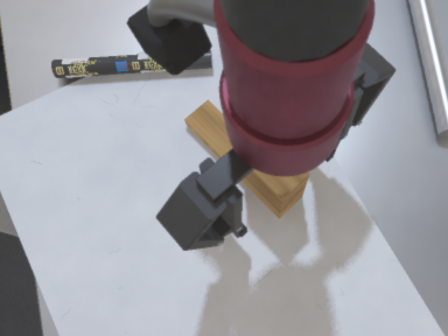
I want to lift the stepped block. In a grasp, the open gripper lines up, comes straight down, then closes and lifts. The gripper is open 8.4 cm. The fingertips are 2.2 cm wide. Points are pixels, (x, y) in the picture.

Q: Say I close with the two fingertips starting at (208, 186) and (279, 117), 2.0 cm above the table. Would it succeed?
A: No.
